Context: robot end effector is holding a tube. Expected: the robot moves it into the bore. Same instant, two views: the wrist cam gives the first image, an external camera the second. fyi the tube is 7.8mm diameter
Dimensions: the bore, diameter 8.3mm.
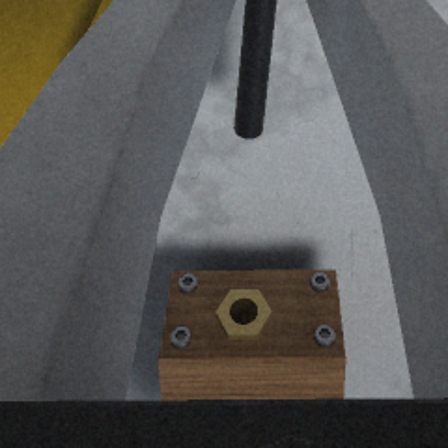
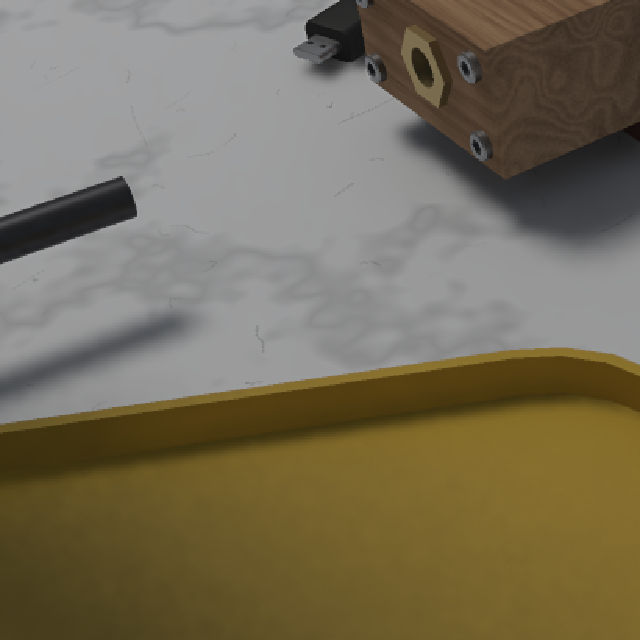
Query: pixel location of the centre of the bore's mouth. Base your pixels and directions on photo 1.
(243, 311)

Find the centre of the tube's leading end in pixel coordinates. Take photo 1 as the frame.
(248, 128)

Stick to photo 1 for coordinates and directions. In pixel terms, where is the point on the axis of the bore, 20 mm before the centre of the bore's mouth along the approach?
(243, 258)

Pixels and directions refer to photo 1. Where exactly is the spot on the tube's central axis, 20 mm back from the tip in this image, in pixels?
(254, 64)

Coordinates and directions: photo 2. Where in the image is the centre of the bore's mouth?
(422, 67)

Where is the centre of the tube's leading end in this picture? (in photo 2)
(128, 196)

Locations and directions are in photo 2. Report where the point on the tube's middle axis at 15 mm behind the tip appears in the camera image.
(48, 224)

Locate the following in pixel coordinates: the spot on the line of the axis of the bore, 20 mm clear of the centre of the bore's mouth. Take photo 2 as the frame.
(331, 104)

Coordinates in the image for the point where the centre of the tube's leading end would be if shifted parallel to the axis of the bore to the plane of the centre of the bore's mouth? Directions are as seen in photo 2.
(420, 80)

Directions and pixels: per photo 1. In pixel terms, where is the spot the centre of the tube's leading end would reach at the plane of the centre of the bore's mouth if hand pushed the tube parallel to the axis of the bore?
(250, 300)

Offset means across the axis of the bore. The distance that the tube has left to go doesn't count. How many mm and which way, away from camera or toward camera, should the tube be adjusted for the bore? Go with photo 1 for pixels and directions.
3.4 mm toward the camera.

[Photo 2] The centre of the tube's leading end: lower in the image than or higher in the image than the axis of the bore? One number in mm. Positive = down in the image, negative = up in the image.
+2.0

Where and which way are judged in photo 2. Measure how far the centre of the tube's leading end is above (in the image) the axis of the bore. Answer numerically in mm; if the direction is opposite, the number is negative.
-2.0
